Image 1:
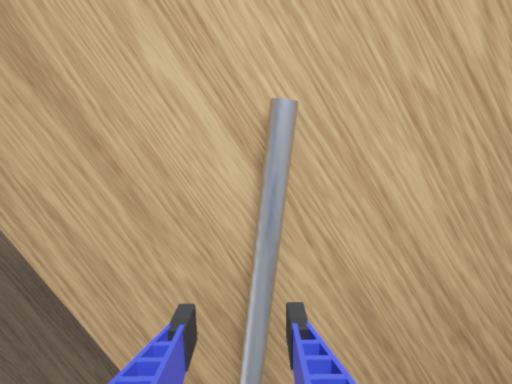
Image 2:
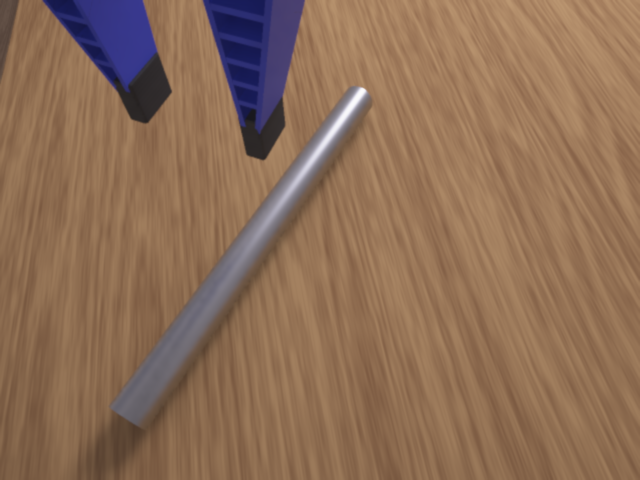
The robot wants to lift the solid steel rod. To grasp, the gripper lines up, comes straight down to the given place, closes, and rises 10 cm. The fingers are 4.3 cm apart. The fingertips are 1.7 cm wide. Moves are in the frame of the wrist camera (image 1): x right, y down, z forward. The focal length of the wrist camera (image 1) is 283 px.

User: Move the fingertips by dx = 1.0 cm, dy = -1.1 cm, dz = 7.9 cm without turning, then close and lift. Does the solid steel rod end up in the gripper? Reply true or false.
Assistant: true

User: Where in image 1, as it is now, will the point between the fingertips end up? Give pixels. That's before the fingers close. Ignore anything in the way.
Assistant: [259, 259]

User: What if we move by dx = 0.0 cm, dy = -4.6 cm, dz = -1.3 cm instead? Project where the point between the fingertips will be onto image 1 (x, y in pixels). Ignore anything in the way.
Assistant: [239, 228]

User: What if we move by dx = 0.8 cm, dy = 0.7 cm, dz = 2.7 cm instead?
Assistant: [257, 311]

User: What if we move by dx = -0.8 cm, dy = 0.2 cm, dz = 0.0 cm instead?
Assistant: [224, 326]

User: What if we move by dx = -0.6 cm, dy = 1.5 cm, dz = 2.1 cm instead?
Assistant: [232, 331]

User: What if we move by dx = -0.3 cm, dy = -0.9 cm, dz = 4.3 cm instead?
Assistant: [240, 275]

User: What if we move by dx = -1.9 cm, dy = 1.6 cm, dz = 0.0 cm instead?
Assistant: [201, 354]

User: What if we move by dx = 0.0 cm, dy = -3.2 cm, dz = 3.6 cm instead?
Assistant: [244, 241]
